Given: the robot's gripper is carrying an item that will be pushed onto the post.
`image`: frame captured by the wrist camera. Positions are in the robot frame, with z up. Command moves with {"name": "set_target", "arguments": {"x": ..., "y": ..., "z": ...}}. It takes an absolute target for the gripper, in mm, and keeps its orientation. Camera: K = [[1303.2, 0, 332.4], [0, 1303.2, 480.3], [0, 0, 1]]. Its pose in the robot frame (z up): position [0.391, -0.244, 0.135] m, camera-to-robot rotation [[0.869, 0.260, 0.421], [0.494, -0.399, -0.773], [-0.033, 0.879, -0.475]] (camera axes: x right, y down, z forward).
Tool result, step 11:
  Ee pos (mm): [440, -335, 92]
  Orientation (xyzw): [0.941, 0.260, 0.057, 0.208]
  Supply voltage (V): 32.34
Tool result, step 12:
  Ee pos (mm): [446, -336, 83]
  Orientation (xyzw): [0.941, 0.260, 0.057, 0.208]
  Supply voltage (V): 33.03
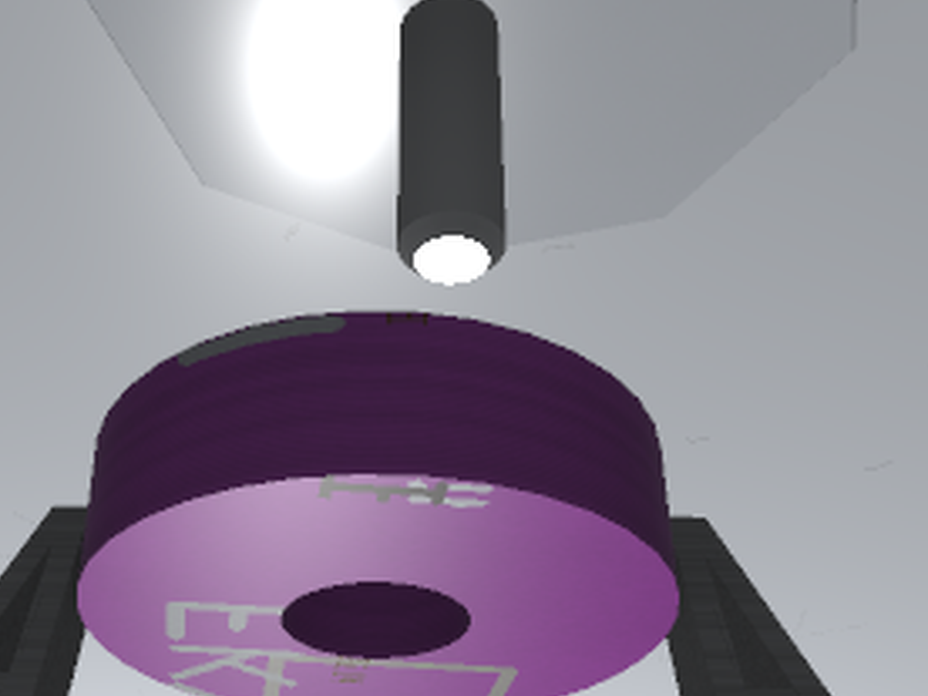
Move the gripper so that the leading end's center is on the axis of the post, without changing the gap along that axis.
{"name": "set_target", "arguments": {"x": 459, "y": -342, "z": 83}}

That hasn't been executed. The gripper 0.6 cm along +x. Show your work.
Now at [446, -336, 83]
Move by [6, 0, 0]
x: 446 + 6 = 452
y: -336 + 0 = -336
z: 83 + 0 = 83
Answer: {"name": "set_target", "arguments": {"x": 452, "y": -336, "z": 83}}

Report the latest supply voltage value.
33.03 V
